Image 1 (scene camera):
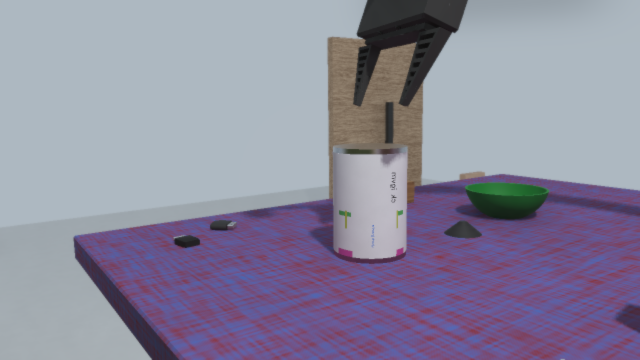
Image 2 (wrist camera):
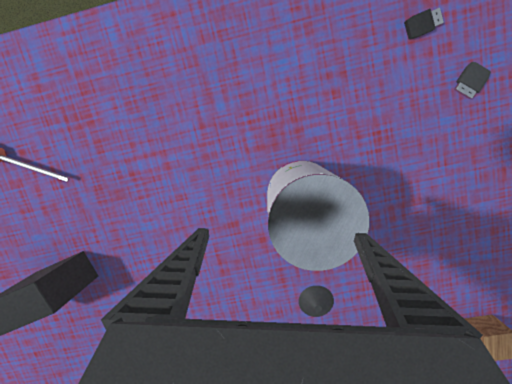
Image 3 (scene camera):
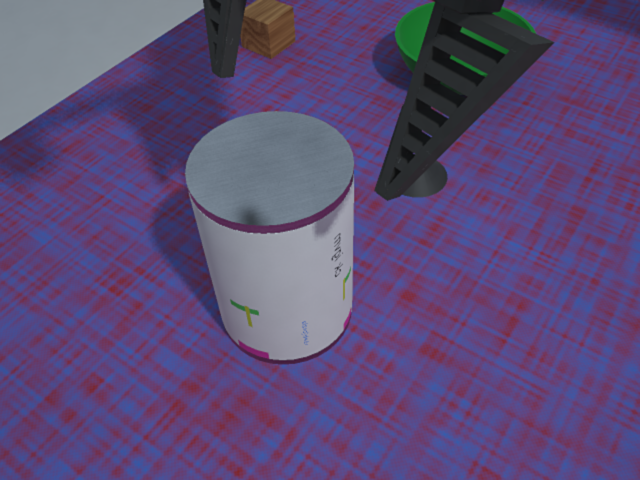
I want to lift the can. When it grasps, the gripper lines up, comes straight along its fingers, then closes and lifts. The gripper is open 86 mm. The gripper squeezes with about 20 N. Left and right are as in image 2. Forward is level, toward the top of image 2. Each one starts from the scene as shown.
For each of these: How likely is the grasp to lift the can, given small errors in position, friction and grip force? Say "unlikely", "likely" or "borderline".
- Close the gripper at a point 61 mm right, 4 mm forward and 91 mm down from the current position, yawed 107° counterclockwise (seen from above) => unlikely
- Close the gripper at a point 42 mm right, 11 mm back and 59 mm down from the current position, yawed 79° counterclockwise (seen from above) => likely
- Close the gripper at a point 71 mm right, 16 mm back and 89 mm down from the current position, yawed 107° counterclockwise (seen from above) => unlikely
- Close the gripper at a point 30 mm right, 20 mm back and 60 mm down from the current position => likely
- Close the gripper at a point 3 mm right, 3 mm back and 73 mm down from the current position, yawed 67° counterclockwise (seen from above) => borderline
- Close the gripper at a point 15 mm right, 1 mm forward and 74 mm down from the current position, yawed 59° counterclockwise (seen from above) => likely
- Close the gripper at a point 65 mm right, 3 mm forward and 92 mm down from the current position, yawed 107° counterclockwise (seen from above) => unlikely
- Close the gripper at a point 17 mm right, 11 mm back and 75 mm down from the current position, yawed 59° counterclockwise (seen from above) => unlikely
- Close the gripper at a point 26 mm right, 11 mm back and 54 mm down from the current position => likely
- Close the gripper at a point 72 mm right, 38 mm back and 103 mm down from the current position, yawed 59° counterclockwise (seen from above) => unlikely
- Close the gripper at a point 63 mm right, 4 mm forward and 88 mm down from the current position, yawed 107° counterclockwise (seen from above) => unlikely
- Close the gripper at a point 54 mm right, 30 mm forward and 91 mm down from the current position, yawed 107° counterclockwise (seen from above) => unlikely
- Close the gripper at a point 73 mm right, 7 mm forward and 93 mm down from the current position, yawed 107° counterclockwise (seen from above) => unlikely
